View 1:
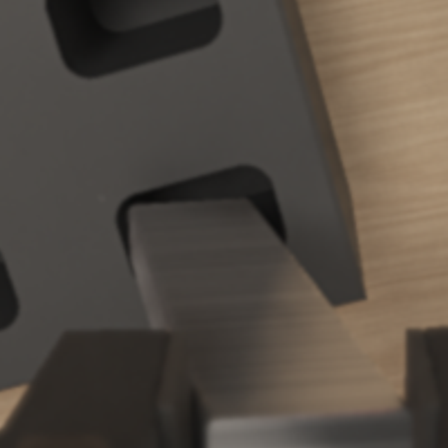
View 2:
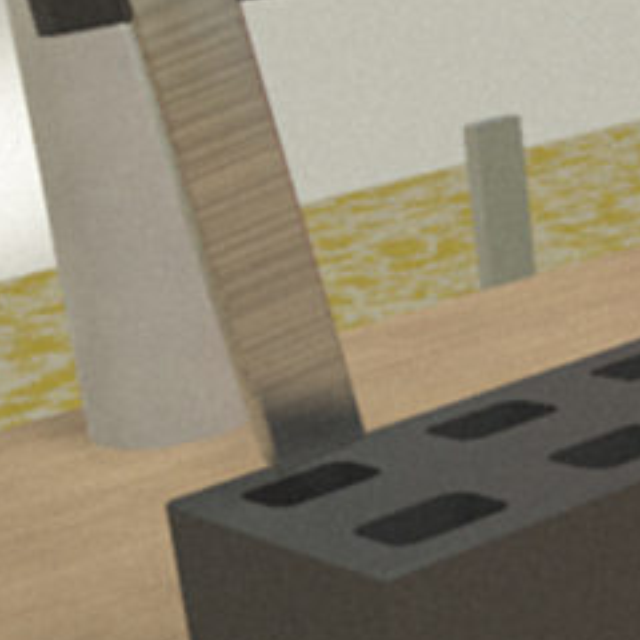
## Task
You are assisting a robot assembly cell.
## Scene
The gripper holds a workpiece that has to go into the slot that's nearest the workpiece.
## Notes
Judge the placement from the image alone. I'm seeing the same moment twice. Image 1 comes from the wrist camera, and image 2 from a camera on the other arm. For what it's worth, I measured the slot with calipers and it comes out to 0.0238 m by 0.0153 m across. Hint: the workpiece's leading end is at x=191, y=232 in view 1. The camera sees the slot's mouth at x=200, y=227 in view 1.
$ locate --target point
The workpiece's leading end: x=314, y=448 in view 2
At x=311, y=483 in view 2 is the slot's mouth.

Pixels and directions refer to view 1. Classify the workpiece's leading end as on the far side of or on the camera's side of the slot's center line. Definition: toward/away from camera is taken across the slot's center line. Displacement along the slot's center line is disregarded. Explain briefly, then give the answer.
View 1: tip at x=191, y=232, slot at x=200, y=227
View 2: tip at x=314, y=448, slot at x=311, y=483
Let g be the gap along the axis, d the offset away from view 1's camera, and s the offset to the right in view 1
s ≈ -1.2 mm
In view 1 it looks 0.9 mm out along the axis: 0.32 g + 0.95 d + 0.01 s = 0.9
In view 2 it looks 5.9 mm out along the axis: 0.95 g + 0.3 d - 0.03 s = 5.9
Solving: g = 6.6 mm, d = -1.3 mm
=> camera's side
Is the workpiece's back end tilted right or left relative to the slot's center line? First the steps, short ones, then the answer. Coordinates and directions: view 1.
Tip at x=191, y=232
50 mm back along its center line: x=244, y=334
If it were straight, that would be at x=162, y=378
The difference has a component of 71.7 px right
At about 9.31 px/mm, that's 71.7 / 9.31 = 7.7 mm
Its back end leans asin(7.7 / 50) = 9° that way, so its tip points left
=> right
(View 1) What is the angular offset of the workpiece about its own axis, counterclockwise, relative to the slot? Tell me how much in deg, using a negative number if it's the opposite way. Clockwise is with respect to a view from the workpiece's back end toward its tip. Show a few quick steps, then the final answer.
Across its tip, its midline runs from x=129, y=236 to x=252, y=228
Matched to the slot, that would run from x=132, y=251 to x=249, y=213
So it's rolled about 14° clockwise
=> -14
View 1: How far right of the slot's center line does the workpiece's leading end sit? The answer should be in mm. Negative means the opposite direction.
-1.2
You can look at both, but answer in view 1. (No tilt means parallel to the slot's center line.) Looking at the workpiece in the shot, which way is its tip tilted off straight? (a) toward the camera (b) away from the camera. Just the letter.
b
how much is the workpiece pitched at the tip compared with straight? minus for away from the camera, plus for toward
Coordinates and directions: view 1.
-7°
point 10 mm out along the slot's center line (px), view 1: x=197, y=250
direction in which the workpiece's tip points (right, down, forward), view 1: [-0.08, -0.20, 0.98]
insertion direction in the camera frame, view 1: [0.09, -0.30, 0.95]
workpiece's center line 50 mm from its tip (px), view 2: x=230, y=178
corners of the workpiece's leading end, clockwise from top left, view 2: x=260, y=460, x=348, y=421, x=369, y=436, x=278, y=476
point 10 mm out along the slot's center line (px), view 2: x=303, y=429
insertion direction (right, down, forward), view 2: [0.17, 0.93, 0.33]
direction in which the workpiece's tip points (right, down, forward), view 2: [0.31, 0.84, 0.45]
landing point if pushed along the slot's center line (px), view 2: x=319, y=484
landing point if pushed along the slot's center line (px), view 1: x=194, y=218
